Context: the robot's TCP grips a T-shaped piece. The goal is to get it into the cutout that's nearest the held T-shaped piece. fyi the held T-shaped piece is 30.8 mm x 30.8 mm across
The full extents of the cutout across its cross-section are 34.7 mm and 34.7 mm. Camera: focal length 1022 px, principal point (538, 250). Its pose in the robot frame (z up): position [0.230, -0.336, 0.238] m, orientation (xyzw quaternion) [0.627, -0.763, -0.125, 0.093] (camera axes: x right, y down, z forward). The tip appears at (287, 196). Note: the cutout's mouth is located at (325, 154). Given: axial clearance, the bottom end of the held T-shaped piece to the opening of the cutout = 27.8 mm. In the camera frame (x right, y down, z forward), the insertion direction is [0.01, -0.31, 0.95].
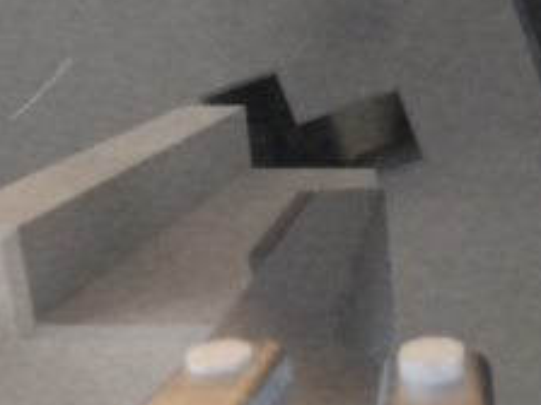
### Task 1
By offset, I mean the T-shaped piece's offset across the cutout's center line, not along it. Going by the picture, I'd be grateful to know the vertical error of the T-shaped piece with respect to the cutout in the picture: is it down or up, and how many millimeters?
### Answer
Down, 1 mm
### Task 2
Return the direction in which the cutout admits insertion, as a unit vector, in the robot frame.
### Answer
[0.00, 0.00, -1.00]
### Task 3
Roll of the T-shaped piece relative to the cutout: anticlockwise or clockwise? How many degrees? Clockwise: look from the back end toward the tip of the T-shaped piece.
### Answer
clockwise, 18°
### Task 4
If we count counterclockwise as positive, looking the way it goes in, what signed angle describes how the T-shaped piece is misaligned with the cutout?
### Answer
-18°
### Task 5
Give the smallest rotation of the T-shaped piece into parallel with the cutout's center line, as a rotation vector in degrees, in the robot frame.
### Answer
[2, 0, 0]
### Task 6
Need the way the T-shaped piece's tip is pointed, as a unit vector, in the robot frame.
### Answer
[-0.01, -0.04, -1.00]
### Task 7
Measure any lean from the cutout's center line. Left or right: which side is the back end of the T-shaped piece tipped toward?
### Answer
Left
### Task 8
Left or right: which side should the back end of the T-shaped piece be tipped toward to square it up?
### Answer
Right
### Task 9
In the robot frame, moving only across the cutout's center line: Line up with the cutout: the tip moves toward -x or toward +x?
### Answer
+x
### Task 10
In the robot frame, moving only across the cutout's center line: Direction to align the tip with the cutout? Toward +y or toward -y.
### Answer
-y
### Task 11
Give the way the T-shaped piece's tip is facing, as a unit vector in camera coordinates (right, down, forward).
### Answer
[0.06, -0.31, 0.95]
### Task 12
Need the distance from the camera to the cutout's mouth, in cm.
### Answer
20.1 cm
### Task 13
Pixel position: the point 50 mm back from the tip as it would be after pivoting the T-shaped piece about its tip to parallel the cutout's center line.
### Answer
(183, 303)
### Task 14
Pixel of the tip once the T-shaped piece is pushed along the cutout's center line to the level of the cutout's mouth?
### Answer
(323, 159)
